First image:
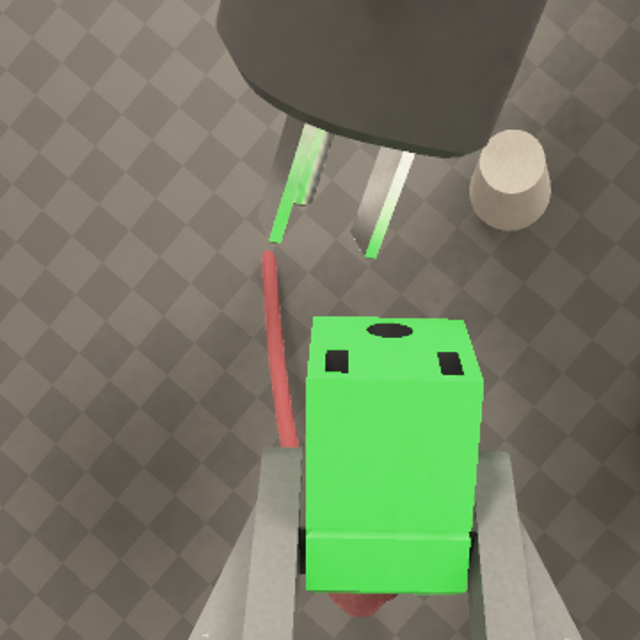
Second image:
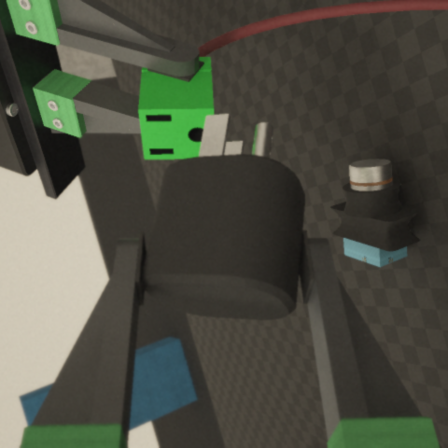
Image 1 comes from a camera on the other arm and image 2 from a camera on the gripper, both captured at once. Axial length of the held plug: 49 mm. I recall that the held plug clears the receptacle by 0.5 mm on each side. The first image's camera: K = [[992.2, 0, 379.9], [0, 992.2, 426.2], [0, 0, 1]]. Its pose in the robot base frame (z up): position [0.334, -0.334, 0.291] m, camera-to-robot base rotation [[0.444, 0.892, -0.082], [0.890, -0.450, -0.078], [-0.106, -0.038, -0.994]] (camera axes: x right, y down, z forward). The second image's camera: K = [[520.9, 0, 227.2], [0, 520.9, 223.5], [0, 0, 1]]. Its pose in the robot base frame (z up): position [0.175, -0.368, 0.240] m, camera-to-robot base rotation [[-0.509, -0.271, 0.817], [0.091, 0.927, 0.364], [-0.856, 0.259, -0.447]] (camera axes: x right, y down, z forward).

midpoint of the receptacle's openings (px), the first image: [391, 346]
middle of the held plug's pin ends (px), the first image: [305, 220]
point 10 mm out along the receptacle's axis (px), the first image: [395, 262]
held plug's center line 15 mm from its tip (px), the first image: [341, 109]
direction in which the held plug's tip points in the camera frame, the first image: [-0.33, 0.78, 0.54]
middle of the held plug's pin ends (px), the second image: [243, 127]
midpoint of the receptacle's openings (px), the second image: [177, 135]
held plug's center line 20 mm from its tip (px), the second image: [234, 193]
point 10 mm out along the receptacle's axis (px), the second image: [177, 157]
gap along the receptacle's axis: 10.3 mm
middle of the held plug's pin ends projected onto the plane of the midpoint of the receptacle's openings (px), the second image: [241, 104]
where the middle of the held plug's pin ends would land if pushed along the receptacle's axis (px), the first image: [305, 297]
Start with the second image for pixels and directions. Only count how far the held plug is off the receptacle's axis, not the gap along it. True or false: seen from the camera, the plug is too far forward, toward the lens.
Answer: True
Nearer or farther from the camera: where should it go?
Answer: farther
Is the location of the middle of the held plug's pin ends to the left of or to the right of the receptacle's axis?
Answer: right
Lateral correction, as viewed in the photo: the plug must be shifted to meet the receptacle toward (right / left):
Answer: Left
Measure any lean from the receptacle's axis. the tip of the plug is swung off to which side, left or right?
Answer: right
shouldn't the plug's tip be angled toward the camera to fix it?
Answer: no
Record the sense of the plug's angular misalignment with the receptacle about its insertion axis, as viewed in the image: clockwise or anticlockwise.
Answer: anticlockwise
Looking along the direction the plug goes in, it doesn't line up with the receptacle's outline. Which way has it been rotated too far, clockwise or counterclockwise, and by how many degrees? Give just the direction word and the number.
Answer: counterclockwise 19
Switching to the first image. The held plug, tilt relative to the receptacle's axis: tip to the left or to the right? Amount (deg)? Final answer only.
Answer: 17° left
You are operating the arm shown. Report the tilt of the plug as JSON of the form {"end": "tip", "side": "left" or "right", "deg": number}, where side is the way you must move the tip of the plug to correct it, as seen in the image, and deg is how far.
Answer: {"end": "tip", "side": "right", "deg": 17}
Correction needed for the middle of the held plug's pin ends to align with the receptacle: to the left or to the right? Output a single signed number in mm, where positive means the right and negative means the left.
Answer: +10.9
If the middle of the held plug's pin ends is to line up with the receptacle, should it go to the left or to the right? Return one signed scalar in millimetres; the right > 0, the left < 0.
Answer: +10.9
